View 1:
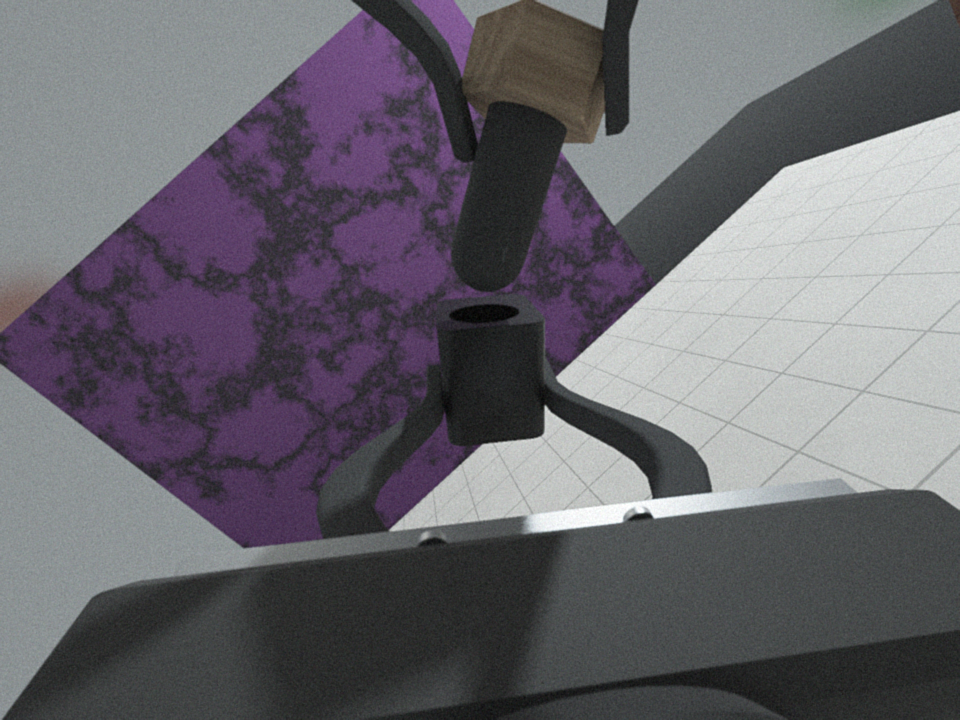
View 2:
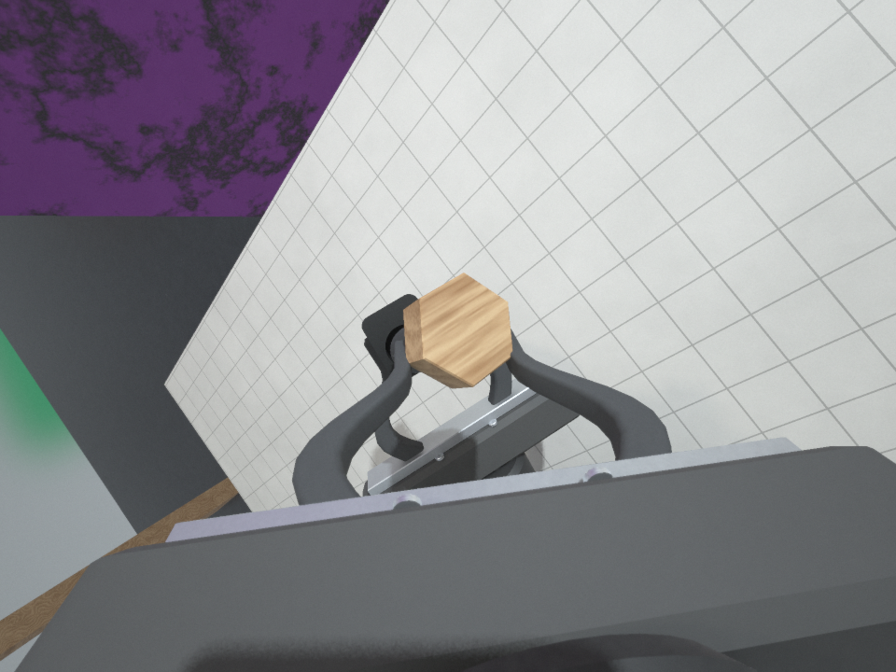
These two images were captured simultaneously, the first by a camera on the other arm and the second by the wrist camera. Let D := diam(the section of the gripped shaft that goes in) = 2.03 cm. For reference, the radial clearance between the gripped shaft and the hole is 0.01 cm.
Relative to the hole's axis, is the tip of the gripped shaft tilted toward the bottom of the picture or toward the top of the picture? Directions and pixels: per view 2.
Down
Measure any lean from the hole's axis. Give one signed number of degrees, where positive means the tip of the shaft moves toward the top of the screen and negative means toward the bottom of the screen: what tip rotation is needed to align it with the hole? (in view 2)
12
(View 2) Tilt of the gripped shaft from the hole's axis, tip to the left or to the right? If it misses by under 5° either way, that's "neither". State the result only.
Left
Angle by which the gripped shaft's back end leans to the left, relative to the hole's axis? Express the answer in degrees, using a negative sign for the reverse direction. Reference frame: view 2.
-16
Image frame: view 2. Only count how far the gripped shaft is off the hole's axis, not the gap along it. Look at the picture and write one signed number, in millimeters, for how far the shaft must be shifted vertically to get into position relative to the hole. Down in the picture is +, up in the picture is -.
-2 mm
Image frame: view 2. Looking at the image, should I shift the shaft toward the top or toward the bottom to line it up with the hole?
Shift it toward the top of the image.
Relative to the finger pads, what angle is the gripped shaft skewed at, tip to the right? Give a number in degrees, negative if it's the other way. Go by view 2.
-22
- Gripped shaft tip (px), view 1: (477, 289)
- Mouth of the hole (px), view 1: (484, 312)
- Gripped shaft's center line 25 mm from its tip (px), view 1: (505, 196)
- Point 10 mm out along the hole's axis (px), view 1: (482, 278)
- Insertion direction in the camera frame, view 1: [0.06, 0.93, 0.37]
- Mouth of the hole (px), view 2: (407, 345)
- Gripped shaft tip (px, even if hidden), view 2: (406, 352)
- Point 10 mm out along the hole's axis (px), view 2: (408, 347)
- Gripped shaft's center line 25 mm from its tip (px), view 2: (427, 344)
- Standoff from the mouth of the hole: 7 mm
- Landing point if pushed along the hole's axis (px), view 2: (406, 350)
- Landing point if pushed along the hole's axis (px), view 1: (479, 314)
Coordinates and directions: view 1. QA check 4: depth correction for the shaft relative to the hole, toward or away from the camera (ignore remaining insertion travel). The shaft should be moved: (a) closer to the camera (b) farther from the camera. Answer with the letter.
b
